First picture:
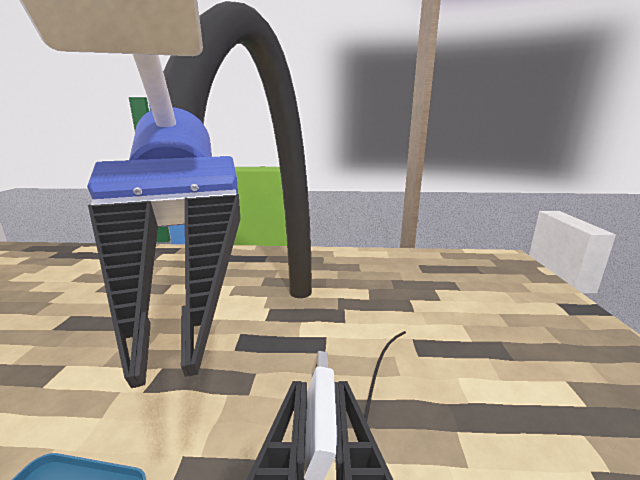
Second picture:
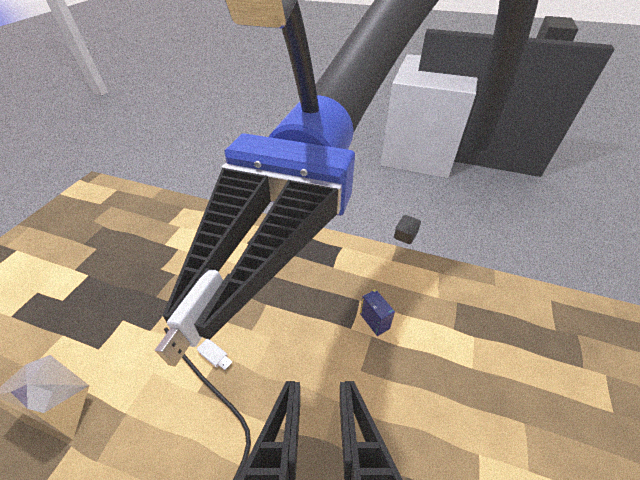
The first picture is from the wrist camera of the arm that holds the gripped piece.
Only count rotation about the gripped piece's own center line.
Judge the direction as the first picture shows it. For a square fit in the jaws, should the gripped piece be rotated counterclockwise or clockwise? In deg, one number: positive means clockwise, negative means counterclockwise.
-15.8

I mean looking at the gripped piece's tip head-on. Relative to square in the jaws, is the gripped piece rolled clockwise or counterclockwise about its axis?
counterclockwise
